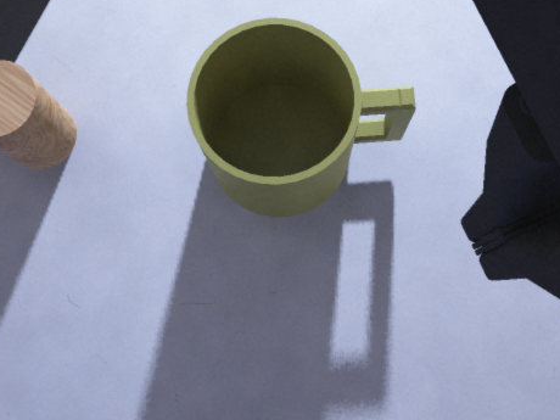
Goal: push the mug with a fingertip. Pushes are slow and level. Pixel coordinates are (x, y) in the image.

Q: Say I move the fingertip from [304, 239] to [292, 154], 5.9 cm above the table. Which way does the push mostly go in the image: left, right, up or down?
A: up

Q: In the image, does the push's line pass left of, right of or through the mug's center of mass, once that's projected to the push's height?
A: Through it

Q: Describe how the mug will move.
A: It slides along with almost no turn.
